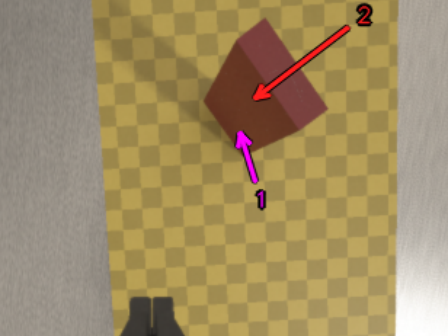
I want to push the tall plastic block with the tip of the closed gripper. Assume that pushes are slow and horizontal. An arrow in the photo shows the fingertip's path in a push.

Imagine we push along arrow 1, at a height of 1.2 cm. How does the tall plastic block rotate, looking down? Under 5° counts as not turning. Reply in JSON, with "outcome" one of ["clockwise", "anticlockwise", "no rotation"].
{"outcome": "no rotation"}
